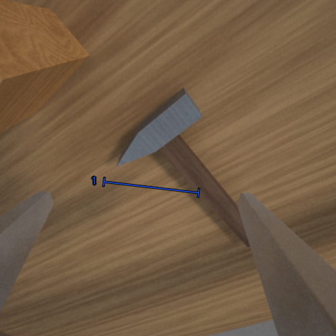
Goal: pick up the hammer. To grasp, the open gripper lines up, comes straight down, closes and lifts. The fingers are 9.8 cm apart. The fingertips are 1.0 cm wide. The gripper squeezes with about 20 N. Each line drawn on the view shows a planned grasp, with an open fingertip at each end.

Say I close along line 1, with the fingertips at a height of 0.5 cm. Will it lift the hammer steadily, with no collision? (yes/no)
no
